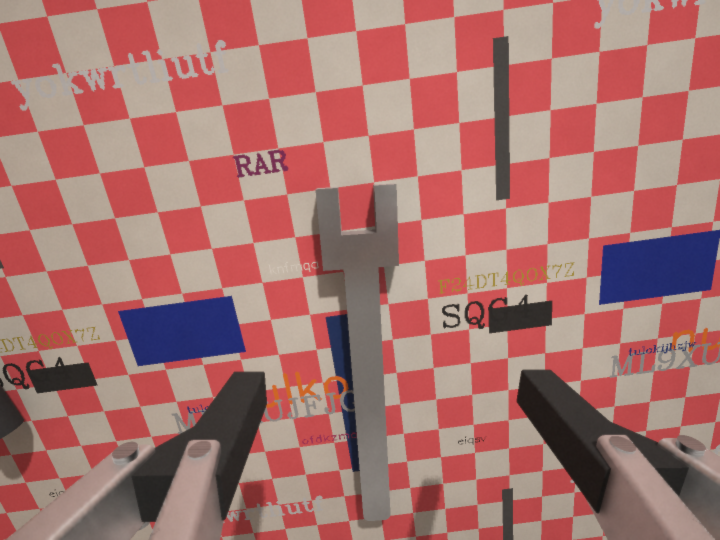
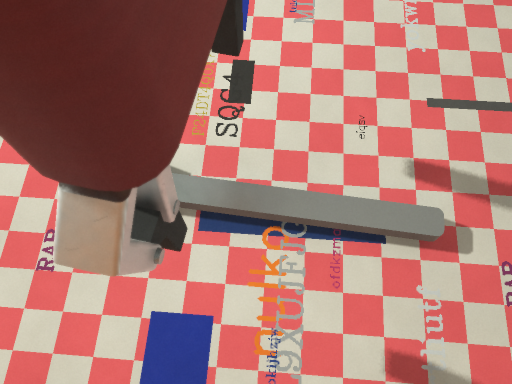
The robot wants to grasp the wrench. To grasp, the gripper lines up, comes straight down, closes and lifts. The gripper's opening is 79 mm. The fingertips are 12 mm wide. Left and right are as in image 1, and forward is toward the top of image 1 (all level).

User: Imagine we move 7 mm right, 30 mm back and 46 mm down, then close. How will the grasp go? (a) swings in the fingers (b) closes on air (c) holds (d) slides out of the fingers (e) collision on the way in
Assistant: c
